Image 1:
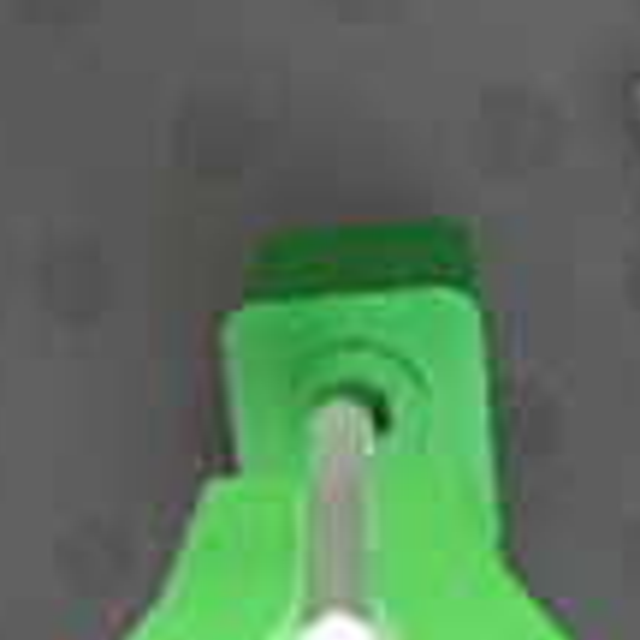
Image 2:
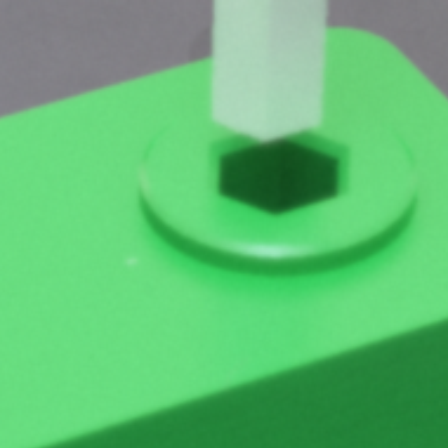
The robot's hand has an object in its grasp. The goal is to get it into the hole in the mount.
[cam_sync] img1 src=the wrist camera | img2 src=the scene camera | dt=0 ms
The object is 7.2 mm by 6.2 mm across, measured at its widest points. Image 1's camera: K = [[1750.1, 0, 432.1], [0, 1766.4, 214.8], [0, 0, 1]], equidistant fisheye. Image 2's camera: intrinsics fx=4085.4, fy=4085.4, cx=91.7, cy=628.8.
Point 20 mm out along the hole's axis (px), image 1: (349, 484)
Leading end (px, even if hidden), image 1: (341, 426)
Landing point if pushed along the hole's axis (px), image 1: (342, 416)
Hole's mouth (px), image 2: (278, 168)
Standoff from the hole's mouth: 3.1 mm
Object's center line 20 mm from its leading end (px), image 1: (340, 496)
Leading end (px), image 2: (267, 109)
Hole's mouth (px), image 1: (356, 415)
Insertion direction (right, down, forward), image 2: [0.01, 0.75, 0.66]
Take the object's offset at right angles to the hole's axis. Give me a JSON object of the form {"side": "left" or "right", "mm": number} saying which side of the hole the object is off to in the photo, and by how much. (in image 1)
{"side": "left", "mm": 1.5}
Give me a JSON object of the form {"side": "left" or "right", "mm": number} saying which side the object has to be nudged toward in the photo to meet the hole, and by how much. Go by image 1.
{"side": "right", "mm": 1.5}
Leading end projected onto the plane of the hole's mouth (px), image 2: (266, 154)
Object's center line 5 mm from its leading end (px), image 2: (269, 37)
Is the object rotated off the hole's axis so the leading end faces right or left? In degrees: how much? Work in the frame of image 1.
2.3° left
